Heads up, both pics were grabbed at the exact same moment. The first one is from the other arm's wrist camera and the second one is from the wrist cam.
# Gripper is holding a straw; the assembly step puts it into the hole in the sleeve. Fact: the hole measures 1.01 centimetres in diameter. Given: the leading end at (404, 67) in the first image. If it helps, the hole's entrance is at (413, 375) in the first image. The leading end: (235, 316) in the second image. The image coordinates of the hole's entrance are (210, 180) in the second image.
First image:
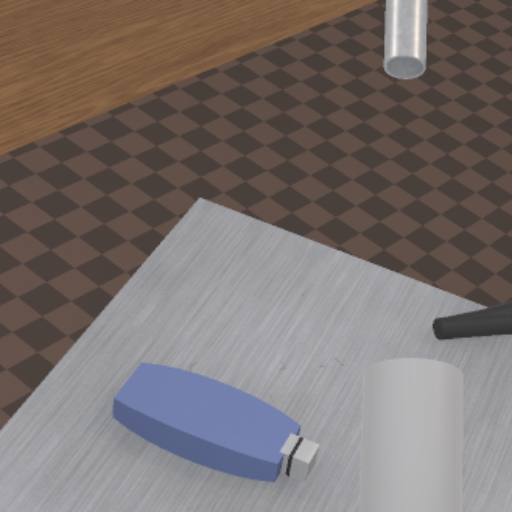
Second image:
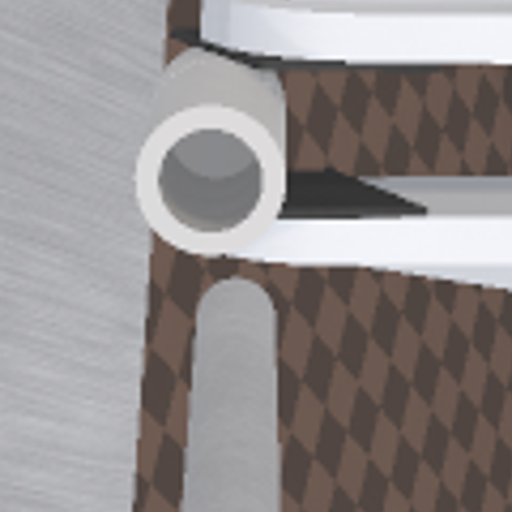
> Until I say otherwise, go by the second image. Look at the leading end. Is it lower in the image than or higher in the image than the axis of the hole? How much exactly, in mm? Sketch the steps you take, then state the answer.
Leading end at (235, 316), hole at (210, 180)
Gap along the axis ≈ 48.6 mm
Pushed straight in, it lands at (242, 207)
Its miss has a component of 27.0 px down in the image
Scale that way ≈ 10.26 px/mm
Offset = 27.0 / 10.26 = 2.6 mm
So: 2.6 mm lower

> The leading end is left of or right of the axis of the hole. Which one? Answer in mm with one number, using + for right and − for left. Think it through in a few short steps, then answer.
Leading end at (235, 316), hole at (210, 180)
Gap along the axis ≈ 48.6 mm
Pushed straight in, it lands at (242, 207)
Its miss has a component of 31.5 px right
Scale that way ≈ 10.32 px/mm
Offset = 31.5 / 10.32 = 3.1 mm
So: 3.1

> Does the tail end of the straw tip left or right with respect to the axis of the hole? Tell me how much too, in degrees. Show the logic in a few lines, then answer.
Leading end at (235, 316)
50 mm back along its center line: (231, 476)
If it were straight, that would be at (226, 476)
The difference has a component of 5.2 px right
At about 14.73 px/mm, that's 5.2 / 14.73 = 0.4 mm
Its tail end leans asin(0.4 / 50) = 0° that way
So: 0 deg

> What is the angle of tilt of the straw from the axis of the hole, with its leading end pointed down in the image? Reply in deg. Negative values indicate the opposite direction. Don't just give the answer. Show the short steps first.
Leading end at (235, 316)
50 mm back along its center line: (231, 476)
If it were straight, that would be at (226, 476)
The difference has a component of 0.1 px up in the image
At about 14.34 px/mm, that's 0.1 / 14.34 = 0.0 mm
Its tail end leans asin(0.0 / 50) = 0° that way
So: 0
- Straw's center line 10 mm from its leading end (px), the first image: (406, 10)
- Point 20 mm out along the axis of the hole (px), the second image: (206, 219)
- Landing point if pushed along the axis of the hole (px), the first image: (396, 367)

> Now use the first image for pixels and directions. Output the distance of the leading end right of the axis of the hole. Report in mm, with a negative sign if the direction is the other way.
-2.4

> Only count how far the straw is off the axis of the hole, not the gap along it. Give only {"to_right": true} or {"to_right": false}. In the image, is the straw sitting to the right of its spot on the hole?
{"to_right": false}
